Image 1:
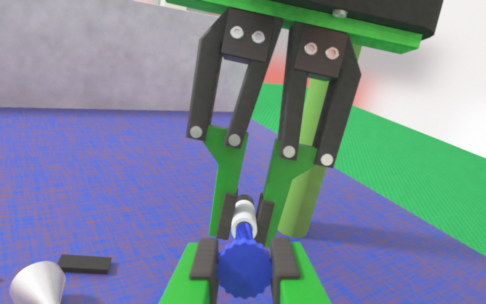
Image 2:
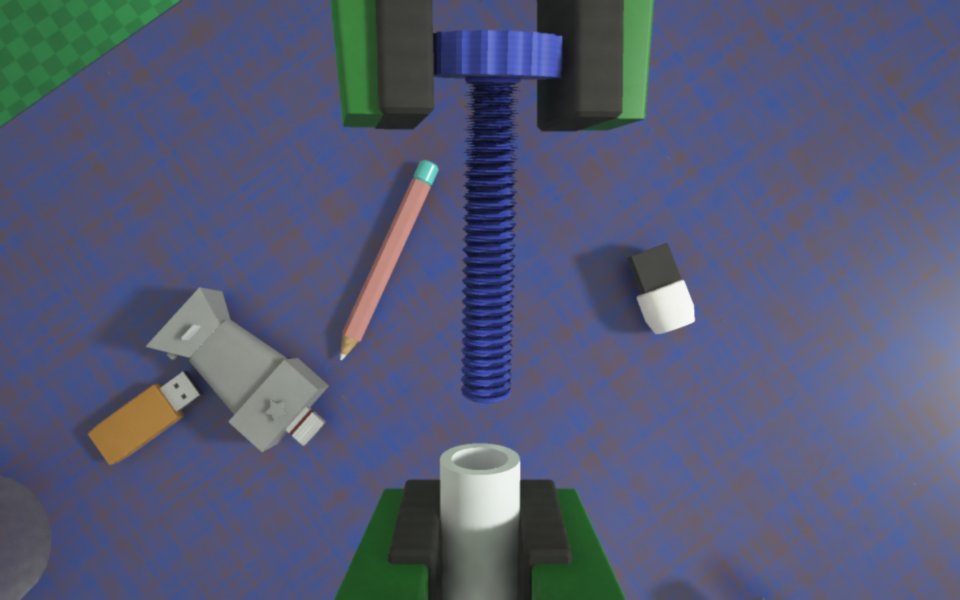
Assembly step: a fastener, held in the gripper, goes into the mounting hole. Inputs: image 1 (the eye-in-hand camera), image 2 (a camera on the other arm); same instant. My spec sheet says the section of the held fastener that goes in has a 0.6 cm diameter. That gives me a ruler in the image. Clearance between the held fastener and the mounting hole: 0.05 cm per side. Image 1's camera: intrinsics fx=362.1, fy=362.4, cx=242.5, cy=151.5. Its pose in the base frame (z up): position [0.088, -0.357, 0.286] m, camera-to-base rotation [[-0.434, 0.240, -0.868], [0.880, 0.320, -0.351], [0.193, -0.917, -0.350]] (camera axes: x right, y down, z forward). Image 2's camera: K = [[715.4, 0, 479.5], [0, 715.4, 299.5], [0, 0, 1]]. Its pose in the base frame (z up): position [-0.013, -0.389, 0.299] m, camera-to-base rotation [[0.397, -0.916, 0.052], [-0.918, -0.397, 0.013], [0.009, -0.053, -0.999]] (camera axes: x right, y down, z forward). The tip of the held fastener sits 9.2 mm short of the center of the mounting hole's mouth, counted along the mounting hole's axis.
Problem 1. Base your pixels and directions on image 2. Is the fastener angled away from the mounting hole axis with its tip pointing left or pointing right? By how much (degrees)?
1° left

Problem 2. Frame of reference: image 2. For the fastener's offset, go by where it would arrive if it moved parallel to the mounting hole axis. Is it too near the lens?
Yes

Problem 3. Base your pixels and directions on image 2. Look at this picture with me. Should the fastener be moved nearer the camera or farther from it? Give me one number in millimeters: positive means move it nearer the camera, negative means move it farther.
-3.0 mm

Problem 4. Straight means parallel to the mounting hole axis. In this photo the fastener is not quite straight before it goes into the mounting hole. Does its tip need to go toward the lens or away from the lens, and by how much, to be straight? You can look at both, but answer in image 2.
Toward the lens, 5°

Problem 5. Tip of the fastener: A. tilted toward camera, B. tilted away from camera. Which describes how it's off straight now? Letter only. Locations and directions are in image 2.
B
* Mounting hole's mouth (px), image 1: [244, 230]
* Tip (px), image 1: [244, 230]
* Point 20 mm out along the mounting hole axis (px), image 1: [244, 250]
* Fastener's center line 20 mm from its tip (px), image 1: [244, 247]
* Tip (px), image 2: [485, 394]
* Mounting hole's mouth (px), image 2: [479, 458]
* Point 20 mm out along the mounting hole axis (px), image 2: [479, 299]
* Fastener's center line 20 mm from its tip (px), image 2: [489, 224]
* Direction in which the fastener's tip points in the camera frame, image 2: [-0.02, 0.96, 0.26]
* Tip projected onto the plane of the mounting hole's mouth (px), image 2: [485, 468]
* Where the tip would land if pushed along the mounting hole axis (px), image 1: [244, 222]
